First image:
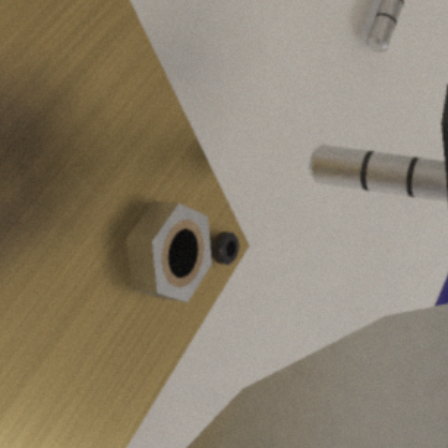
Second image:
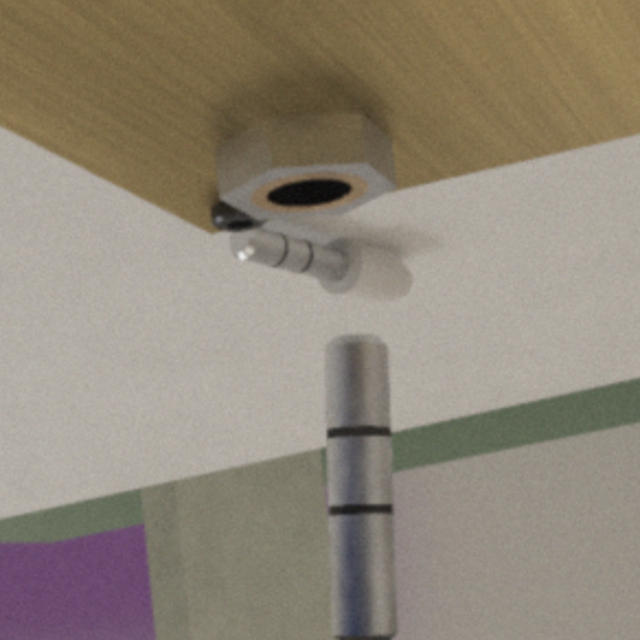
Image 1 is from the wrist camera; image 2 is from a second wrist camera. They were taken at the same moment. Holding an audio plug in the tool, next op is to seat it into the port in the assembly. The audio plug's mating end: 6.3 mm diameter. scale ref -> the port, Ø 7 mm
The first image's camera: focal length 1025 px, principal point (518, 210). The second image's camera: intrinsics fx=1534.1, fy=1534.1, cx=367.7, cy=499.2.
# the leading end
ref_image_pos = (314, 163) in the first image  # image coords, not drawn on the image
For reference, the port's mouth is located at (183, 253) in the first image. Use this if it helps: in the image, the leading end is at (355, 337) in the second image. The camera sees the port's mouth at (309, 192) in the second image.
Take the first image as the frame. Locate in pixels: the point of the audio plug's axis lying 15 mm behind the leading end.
(403, 175)
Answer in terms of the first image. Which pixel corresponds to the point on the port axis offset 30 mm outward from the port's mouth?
(379, 277)
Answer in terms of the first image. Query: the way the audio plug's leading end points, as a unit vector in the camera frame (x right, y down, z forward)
[-0.97, -0.14, 0.20]
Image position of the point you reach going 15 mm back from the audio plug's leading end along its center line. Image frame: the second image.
(360, 490)
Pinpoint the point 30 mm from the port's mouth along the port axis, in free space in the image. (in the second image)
(352, 562)
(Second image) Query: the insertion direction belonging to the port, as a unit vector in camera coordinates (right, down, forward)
[-0.12, -0.99, 0.12]
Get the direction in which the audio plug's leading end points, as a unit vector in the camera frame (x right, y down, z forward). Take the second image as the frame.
[-0.03, -1.00, 0.05]
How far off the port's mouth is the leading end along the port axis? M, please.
0.0059 m
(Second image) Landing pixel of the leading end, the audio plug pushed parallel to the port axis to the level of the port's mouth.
(348, 279)
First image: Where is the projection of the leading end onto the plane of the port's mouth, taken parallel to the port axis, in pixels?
(282, 160)
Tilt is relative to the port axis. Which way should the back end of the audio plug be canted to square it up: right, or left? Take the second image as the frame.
It should be canted right.
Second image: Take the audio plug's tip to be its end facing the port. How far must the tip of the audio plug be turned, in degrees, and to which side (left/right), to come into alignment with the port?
5 degrees, left
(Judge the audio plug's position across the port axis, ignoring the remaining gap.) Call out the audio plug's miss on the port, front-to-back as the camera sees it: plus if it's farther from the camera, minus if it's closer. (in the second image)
+28.2 mm
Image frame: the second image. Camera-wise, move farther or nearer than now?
Nearer
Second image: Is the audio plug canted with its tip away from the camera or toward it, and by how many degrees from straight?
Tip toward the camera, 4°
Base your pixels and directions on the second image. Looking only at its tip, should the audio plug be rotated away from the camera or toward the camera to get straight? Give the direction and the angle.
Away from the camera, 4°
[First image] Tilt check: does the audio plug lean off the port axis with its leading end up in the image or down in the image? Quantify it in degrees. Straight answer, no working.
2° up
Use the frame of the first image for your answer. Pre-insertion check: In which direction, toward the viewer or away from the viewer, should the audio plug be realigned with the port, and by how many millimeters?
Toward the viewer, 23.8 mm
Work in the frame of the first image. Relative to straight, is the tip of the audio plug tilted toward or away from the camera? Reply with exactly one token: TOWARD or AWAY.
TOWARD
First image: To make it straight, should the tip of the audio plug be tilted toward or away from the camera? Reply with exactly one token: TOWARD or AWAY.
AWAY
